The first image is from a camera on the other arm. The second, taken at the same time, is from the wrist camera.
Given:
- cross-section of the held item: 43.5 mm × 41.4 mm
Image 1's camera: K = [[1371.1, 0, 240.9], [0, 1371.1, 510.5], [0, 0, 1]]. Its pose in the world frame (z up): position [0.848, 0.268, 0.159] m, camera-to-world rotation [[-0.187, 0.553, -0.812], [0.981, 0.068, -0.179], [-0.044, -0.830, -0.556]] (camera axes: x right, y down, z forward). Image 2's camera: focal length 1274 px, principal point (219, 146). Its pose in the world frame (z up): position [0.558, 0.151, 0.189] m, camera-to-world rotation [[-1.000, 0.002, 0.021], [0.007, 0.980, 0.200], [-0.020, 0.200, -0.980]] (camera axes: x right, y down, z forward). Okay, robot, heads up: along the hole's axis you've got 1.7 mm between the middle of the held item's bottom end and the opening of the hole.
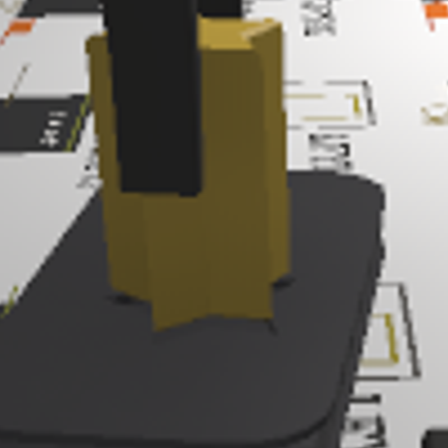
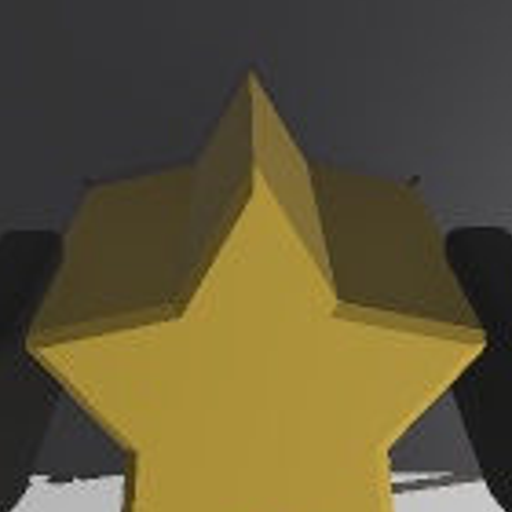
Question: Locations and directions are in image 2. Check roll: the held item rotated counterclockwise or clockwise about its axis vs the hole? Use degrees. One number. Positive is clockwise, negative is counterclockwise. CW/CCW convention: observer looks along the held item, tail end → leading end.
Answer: 0
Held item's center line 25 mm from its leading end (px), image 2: (253, 291)
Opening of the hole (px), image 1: (205, 302)
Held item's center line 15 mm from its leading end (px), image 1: (200, 236)
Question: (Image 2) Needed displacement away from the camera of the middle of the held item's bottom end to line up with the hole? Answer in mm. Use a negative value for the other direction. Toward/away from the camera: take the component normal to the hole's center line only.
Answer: 0.0
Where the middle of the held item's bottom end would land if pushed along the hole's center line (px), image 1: (205, 302)
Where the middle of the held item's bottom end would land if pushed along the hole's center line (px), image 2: (252, 231)
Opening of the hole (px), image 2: (250, 231)
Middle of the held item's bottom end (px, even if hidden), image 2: (252, 234)
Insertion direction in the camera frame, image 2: [0.02, -0.20, 0.98]
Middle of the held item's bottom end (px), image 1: (204, 295)
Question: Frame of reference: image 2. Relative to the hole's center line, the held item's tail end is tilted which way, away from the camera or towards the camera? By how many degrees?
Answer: 0 degrees
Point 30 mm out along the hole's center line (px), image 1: (197, 181)
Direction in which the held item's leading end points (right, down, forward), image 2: [0.02, -0.20, 0.98]
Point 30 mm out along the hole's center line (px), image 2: (252, 300)
